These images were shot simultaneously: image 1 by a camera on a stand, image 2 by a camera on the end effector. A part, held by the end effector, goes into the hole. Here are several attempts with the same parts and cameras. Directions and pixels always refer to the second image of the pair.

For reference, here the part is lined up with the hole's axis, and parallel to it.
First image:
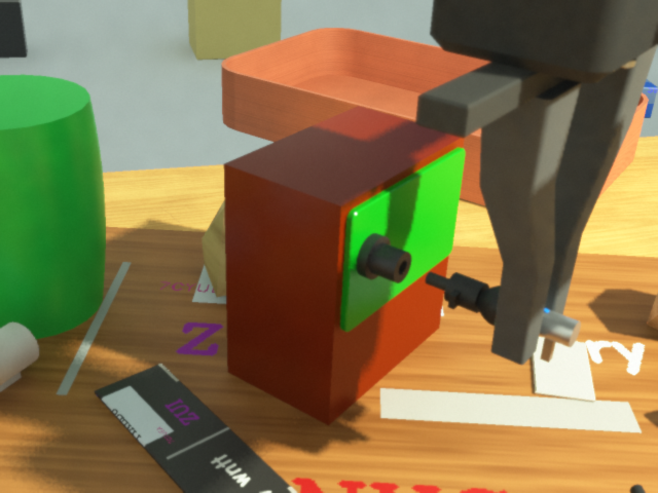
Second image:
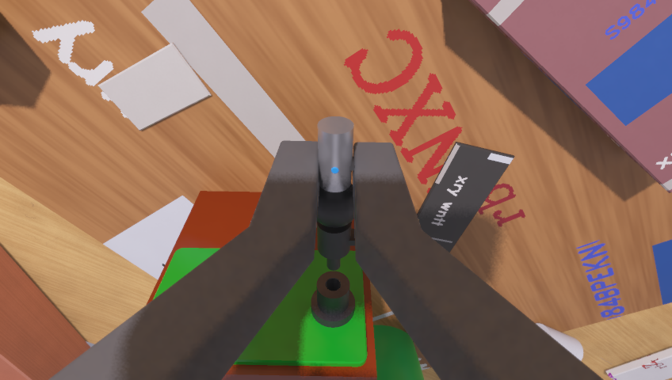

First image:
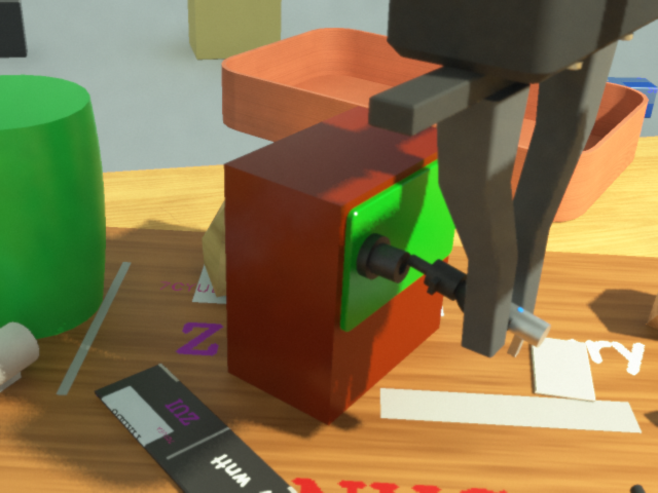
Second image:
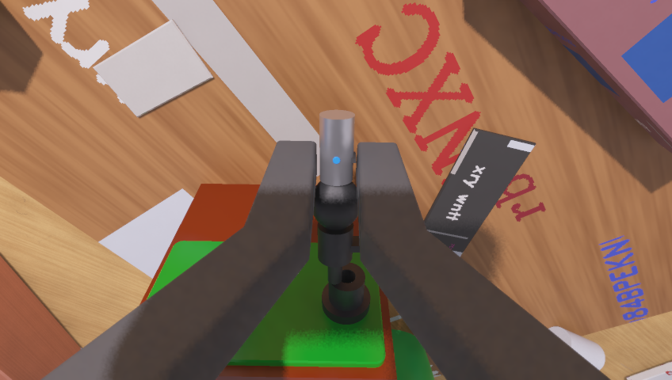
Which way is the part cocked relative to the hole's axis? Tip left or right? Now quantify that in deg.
0°

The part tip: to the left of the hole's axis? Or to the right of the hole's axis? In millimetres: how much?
left, 3.3 mm

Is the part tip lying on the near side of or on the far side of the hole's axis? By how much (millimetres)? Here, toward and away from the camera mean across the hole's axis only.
near side, 1.7 mm
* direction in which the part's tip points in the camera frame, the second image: [-0.01, 0.89, 0.46]

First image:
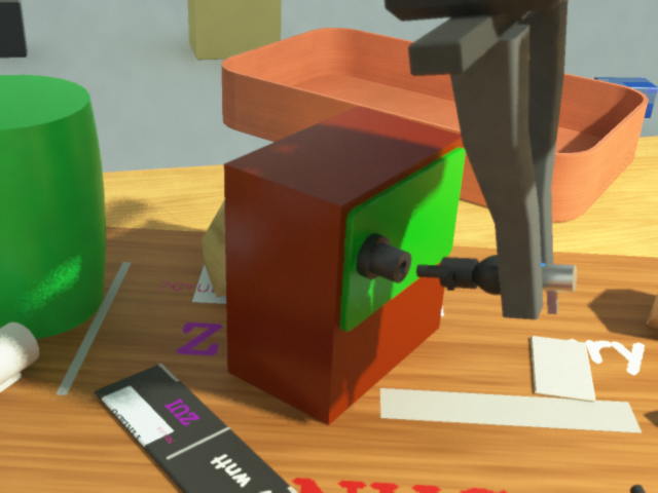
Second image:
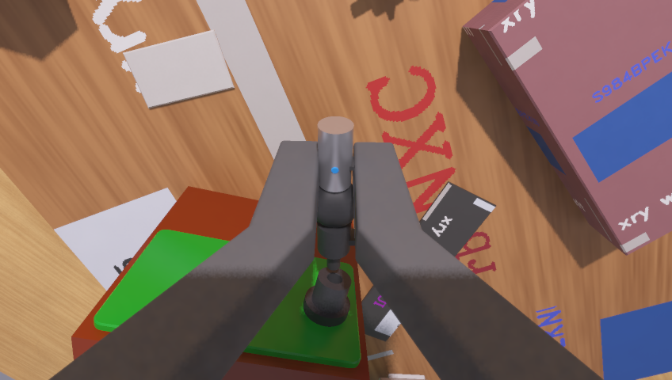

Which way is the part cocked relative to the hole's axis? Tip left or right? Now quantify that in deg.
right, 10°

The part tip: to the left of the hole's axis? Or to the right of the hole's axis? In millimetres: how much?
left, 1.5 mm

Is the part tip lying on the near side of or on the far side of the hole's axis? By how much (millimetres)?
near side, 0.3 mm
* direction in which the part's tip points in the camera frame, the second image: [-0.01, 0.78, 0.63]

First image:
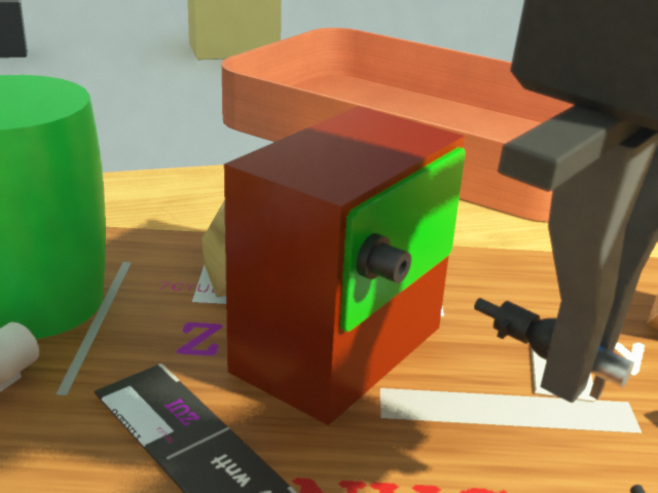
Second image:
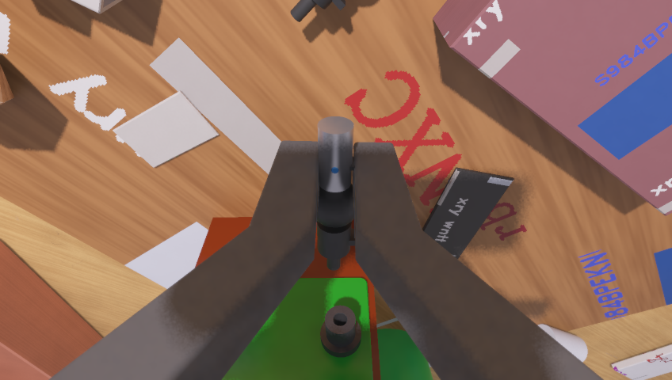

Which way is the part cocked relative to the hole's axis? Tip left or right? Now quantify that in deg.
left, 3°

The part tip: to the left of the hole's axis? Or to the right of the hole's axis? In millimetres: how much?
left, 1.2 mm

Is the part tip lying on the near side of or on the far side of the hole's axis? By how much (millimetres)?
far side, 3.2 mm
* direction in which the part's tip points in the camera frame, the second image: [-0.01, 0.78, 0.63]
